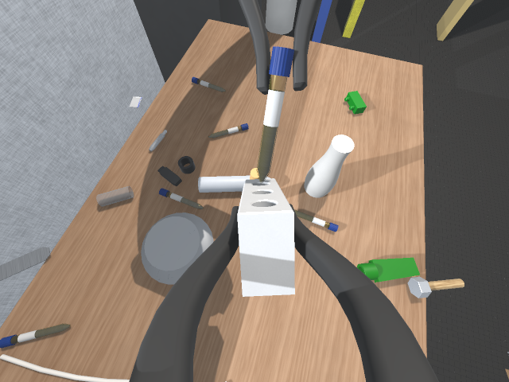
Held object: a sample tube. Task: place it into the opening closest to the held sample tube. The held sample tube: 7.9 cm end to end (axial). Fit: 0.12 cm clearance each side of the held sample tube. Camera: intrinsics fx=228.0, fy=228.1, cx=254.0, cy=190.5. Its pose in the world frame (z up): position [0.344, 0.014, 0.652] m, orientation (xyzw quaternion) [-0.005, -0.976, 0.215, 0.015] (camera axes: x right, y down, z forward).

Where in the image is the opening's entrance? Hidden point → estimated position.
[260, 183]
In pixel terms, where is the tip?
[261, 182]
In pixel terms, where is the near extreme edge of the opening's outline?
[260, 185]
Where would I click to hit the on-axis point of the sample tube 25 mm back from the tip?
[267, 147]
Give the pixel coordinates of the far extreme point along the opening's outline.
[260, 182]
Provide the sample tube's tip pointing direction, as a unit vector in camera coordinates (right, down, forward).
[-0.13, 0.87, 0.47]
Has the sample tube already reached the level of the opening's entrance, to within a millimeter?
yes
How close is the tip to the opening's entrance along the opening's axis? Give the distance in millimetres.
0.5 mm
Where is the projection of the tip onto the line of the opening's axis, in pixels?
[260, 182]
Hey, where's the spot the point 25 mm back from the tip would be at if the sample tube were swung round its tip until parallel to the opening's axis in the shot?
[259, 145]
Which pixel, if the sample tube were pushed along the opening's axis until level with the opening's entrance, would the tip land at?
[261, 182]
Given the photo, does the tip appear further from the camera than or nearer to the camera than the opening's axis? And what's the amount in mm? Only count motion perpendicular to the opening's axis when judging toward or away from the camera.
Unclear from this view: probably between 7.0 mm nearer and 8.0 mm further. A closer look or another angle would help.
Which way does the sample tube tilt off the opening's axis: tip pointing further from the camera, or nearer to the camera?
further
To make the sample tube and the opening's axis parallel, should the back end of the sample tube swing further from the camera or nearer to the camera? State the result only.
further
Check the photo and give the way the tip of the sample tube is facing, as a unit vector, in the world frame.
[0.12, 0.59, -0.80]
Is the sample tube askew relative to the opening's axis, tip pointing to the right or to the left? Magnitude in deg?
11 degrees left
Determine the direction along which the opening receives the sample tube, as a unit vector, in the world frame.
[-0.05, 0.80, -0.60]
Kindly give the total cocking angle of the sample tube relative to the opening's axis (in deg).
19
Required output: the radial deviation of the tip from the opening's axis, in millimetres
3.0
